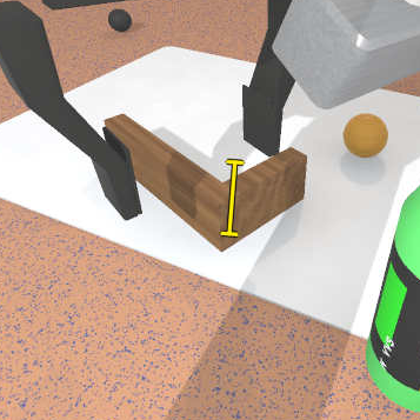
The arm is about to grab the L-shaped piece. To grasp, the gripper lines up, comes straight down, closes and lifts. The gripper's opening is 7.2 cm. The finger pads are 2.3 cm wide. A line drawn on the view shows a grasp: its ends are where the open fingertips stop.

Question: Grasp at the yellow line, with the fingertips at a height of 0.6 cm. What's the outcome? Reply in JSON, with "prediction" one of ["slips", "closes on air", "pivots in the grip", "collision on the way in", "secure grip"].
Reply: {"prediction": "collision on the way in"}
